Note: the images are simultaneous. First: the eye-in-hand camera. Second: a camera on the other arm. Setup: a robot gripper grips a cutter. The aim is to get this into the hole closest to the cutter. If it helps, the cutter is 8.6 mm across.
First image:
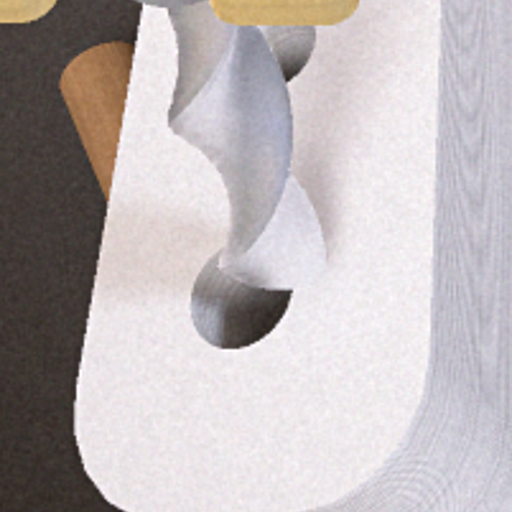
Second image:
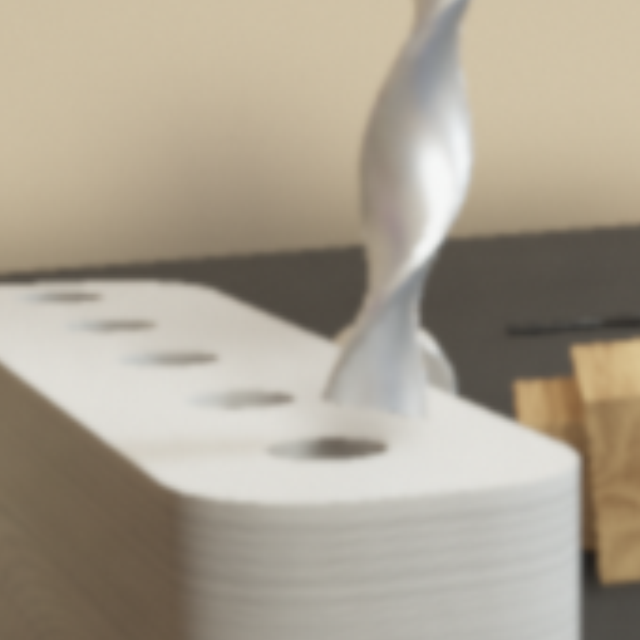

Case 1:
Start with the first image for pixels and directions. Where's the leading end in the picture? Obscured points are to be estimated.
(276, 267)

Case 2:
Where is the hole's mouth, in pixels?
(241, 292)

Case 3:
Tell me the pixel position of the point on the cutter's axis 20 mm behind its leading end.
(238, 142)

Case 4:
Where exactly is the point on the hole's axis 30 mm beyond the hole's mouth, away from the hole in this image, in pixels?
(63, 163)

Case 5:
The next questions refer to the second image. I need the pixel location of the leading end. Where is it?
(374, 410)

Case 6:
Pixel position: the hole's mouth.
(327, 449)

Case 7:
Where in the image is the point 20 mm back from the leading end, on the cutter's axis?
(415, 158)

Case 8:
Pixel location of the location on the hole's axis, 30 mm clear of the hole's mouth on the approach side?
(316, 52)

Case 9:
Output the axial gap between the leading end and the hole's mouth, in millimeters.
2.6

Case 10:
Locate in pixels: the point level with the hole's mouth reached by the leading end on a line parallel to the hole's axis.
(375, 442)

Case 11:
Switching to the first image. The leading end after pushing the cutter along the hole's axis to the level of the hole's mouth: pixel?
(288, 276)

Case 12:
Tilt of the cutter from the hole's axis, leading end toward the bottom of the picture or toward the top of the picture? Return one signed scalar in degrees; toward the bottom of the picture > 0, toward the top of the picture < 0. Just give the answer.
+8

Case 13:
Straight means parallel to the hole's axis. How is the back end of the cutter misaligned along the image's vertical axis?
Tilted up

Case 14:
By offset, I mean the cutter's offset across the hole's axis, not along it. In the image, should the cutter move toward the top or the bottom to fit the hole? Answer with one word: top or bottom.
bottom

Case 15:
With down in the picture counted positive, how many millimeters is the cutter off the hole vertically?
-1.1 mm
